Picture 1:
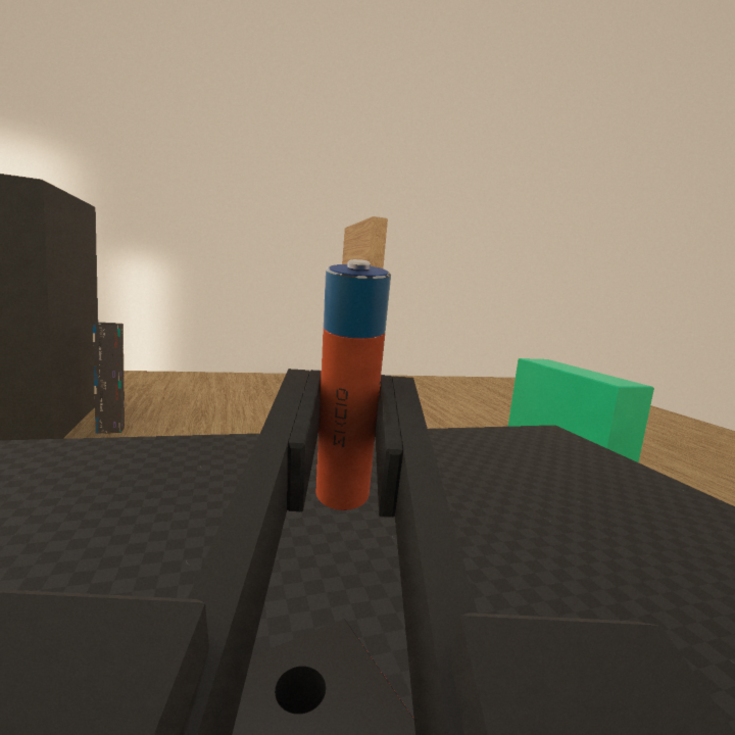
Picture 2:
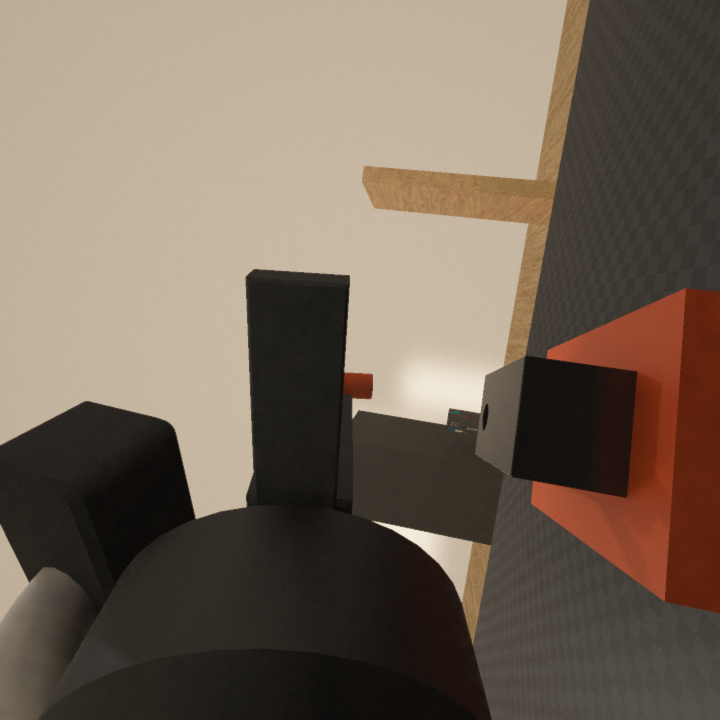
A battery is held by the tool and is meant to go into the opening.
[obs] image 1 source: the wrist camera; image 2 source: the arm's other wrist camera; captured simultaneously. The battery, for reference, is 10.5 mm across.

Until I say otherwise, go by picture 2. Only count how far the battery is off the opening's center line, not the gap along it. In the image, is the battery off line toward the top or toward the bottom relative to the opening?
Toward the top
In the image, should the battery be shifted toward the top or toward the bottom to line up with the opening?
Toward the bottom
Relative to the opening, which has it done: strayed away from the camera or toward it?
toward
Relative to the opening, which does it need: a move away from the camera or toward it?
away
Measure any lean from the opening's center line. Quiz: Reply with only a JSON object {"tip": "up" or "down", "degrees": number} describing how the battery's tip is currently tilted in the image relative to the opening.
{"tip": "up", "degrees": 6}
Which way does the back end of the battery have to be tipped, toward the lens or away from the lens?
Away from the lens
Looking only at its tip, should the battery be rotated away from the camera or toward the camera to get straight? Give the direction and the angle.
Toward the camera, 10°
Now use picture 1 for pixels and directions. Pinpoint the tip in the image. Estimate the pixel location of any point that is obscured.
(342, 493)
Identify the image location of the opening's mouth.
(300, 688)
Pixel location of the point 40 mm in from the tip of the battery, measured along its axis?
(356, 294)
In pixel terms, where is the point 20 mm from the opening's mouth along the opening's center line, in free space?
(306, 607)
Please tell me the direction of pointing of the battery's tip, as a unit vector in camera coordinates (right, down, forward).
[-0.08, 0.93, 0.37]
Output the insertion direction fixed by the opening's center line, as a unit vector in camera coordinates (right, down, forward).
[-0.09, 0.98, 0.17]
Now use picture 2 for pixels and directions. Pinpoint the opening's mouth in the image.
(485, 417)
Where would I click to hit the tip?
(372, 386)
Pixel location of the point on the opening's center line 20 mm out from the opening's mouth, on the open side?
(434, 408)
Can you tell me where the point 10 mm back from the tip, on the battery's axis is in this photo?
(347, 385)
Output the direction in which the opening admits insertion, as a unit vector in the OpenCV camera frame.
[0.98, 0.15, -0.14]
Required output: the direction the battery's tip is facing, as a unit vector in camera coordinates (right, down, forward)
[1.00, 0.06, 0.05]
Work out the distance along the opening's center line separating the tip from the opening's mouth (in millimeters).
46 mm
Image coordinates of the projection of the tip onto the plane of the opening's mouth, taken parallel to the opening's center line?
(488, 405)
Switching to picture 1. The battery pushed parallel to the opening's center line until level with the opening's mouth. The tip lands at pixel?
(326, 690)
